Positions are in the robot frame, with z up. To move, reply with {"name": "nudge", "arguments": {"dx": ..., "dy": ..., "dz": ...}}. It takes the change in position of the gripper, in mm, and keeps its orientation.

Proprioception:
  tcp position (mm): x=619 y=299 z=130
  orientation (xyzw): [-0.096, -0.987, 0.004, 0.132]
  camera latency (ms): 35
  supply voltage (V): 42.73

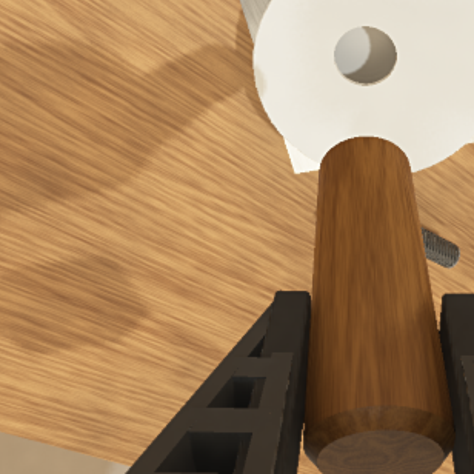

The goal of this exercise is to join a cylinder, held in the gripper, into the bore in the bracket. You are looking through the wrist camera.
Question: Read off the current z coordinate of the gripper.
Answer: 130 mm
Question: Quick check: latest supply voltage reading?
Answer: 42.73 V
